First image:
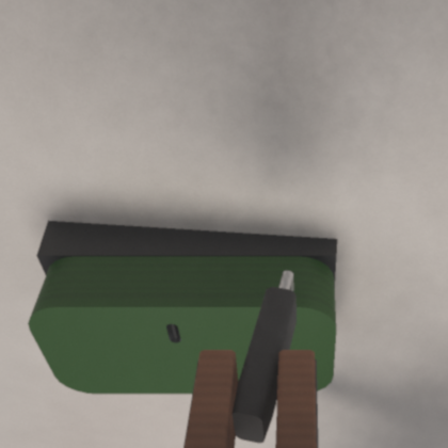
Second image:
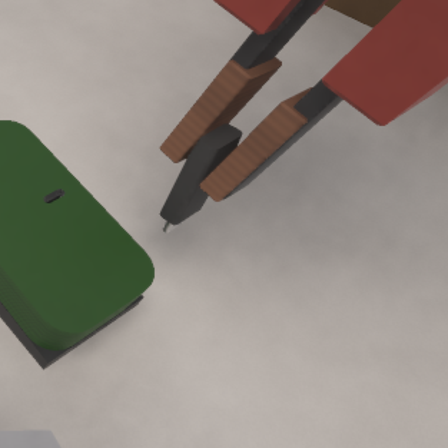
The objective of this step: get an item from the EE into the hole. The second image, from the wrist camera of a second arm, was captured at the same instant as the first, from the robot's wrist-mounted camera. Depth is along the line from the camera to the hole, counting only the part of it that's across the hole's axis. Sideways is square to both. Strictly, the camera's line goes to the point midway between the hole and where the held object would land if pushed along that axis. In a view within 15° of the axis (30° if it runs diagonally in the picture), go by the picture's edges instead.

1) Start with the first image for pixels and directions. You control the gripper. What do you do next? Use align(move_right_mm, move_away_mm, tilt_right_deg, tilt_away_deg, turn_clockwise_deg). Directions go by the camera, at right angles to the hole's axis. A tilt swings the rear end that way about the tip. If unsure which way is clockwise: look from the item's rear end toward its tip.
align(-27.2, 29.5, 11, -3, 0)
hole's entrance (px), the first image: (173, 333)
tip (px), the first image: (288, 280)
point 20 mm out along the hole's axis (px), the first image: (161, 403)
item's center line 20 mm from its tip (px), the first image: (268, 354)
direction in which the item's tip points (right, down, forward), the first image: [0.20, -0.69, 0.70]
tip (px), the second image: (171, 226)
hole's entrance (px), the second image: (54, 196)
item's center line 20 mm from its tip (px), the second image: (196, 181)
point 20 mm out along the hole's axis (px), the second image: (74, 156)
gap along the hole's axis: 2.0 mm
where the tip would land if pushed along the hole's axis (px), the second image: (168, 229)
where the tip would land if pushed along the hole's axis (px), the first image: (288, 274)
